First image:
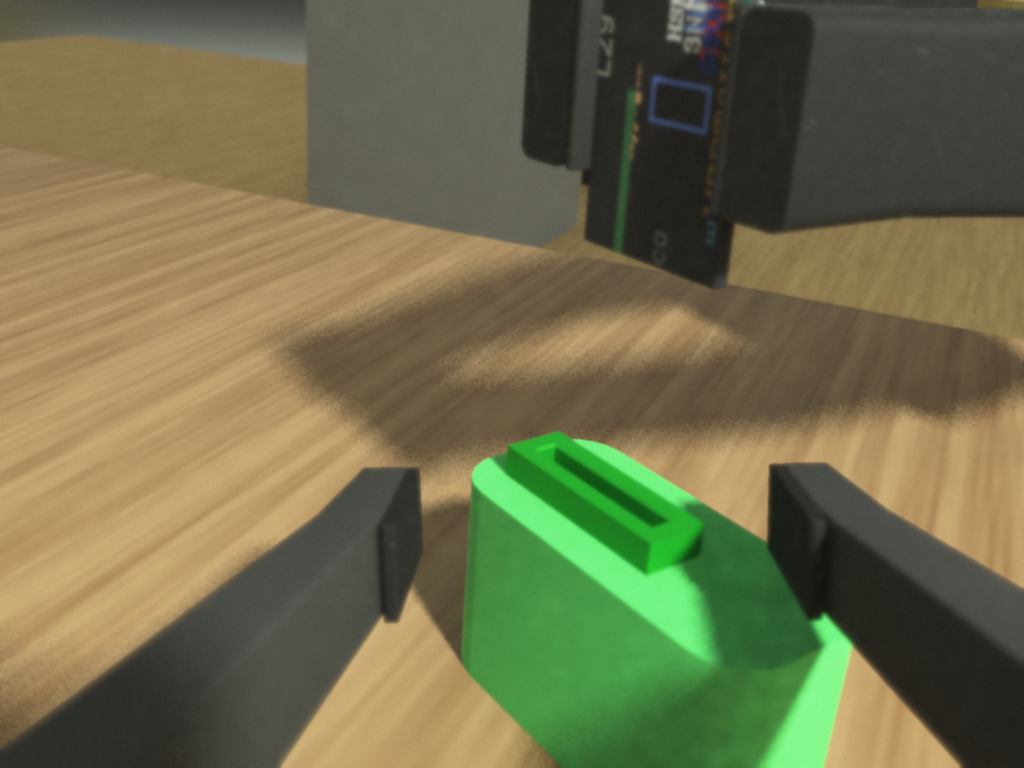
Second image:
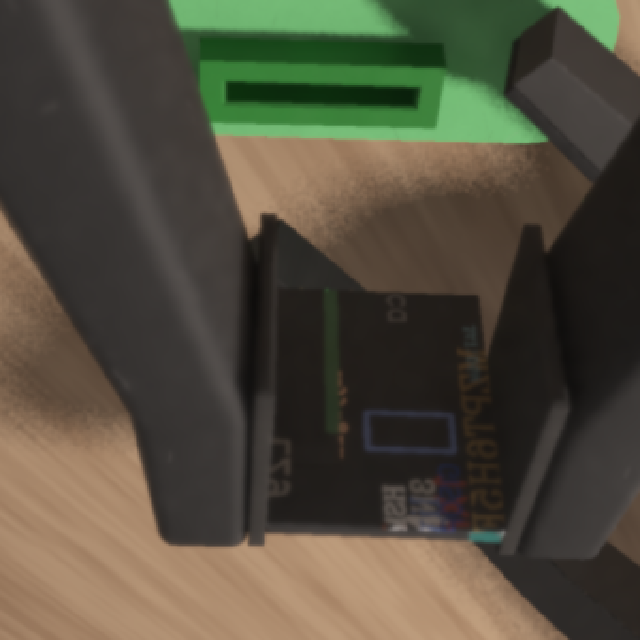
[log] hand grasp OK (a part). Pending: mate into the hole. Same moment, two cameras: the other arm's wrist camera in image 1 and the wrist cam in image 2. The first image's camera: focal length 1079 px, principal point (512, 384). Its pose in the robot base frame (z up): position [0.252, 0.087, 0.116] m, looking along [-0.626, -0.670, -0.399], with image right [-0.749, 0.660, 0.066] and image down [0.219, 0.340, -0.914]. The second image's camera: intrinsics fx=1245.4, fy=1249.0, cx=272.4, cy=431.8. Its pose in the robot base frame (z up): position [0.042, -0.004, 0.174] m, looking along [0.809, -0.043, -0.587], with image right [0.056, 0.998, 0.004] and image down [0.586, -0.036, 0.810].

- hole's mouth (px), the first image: (600, 482)
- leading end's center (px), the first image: (650, 262)
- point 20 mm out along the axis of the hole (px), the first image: (615, 352)
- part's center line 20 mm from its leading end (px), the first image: (668, 100)
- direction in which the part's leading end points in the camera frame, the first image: [-0.05, 0.92, 0.39]
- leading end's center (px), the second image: (374, 296)
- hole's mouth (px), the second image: (320, 96)
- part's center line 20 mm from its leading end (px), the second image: (380, 436)
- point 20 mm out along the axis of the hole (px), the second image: (325, 203)
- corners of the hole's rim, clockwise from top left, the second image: (224, 83), (417, 88), (414, 108), (224, 103)
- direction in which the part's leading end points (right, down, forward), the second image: [0.01, -0.81, 0.59]
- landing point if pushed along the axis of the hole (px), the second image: (361, 101)
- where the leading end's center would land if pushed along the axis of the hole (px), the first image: (621, 500)
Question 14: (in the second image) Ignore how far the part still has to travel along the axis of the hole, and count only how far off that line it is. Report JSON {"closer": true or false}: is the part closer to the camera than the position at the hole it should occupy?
{"closer": false}
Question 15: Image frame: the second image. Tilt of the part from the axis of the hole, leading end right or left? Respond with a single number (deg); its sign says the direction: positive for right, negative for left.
1.1
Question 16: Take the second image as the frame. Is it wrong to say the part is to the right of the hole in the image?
No
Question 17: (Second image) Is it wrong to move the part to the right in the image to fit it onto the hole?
Yes
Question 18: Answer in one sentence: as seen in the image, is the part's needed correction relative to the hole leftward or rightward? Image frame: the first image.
Its needed correction is leftward.
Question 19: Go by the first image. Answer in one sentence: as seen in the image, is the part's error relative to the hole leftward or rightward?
Its error is rightward.
